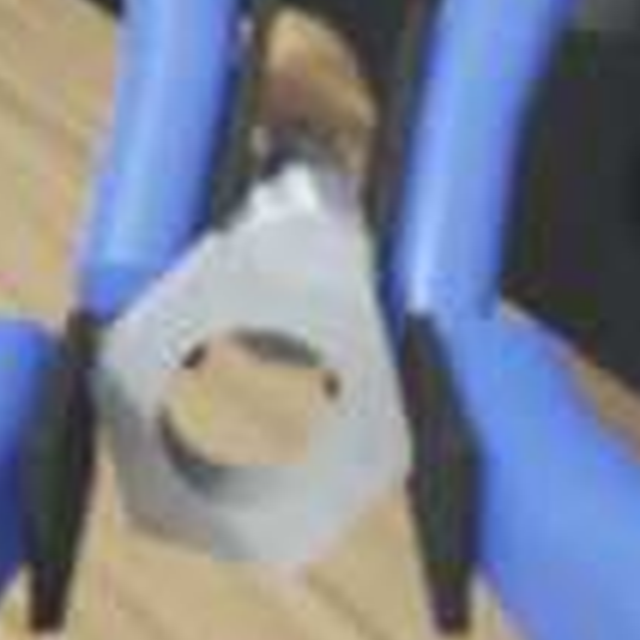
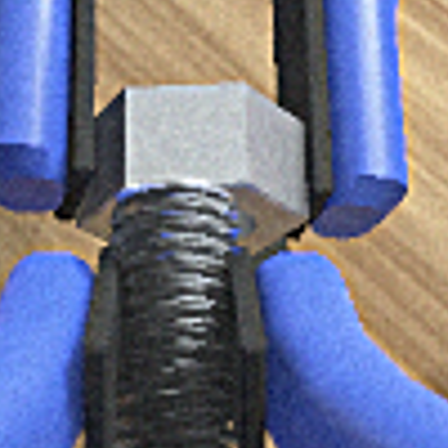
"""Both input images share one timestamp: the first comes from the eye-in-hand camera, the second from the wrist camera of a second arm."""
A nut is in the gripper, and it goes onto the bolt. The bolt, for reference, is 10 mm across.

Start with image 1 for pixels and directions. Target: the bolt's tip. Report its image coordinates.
(296, 290)

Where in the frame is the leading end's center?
(250, 383)

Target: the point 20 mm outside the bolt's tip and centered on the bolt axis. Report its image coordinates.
(304, 380)

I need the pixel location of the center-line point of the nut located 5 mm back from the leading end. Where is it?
(251, 404)

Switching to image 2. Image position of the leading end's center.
(192, 226)

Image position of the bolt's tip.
(173, 201)

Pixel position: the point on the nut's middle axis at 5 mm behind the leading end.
(191, 168)

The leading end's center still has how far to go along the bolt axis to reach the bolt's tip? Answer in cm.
0.04 cm

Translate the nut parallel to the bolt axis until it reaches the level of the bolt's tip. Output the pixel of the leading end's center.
(192, 231)

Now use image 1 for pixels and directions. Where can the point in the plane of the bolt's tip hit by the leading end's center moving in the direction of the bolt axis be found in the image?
(250, 381)

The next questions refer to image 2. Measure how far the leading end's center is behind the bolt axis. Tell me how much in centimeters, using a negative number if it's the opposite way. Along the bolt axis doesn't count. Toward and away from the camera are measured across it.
+0.59

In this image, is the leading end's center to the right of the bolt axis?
Yes

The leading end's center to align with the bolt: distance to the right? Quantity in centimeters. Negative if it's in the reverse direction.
-0.14

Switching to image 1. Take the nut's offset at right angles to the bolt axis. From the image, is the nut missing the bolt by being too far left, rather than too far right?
Yes
